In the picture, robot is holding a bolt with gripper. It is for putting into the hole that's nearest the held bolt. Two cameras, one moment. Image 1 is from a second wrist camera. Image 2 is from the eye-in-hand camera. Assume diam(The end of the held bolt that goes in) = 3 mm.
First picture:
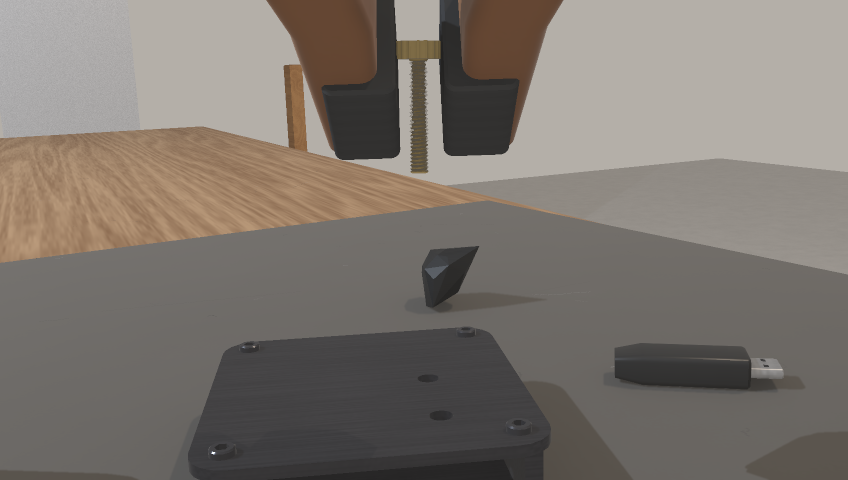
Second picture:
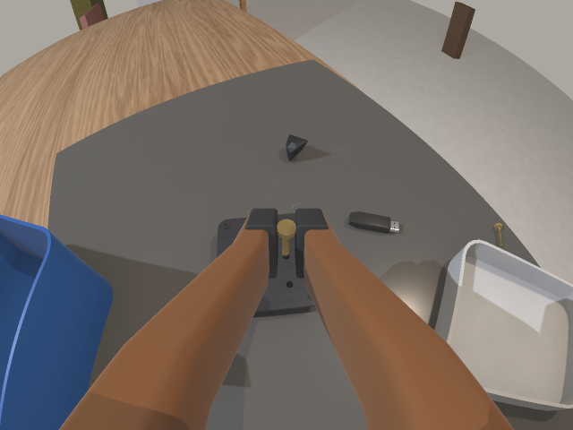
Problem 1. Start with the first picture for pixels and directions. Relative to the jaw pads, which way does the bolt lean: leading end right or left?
left
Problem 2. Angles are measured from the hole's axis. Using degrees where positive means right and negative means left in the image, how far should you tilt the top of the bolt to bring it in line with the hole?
-2°
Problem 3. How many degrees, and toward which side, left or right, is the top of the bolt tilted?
2 degrees, right
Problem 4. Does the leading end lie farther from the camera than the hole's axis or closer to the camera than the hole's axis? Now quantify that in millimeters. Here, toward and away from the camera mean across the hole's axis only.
closer, 1.4 mm
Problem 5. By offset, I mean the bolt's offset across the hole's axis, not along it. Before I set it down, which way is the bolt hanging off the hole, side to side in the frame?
Left
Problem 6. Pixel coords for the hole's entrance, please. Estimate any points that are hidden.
(441, 415)
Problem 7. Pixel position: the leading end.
(419, 172)
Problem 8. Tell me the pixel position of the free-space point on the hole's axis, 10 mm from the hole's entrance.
(439, 359)
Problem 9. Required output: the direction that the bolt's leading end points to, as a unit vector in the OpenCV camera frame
[0.01, 0.98, 0.20]
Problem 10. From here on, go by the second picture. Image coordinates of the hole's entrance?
(289, 284)
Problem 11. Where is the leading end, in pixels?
(285, 252)
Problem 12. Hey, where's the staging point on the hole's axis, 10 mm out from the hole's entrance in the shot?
(289, 277)
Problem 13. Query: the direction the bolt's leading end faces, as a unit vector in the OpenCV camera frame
[-0.03, 0.57, 0.82]
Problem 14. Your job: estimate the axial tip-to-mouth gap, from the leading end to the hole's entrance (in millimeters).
41.8 mm
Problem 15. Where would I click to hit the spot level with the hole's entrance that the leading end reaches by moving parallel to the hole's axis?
(285, 286)
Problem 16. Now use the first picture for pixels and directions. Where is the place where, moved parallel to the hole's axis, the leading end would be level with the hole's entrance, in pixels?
(427, 419)
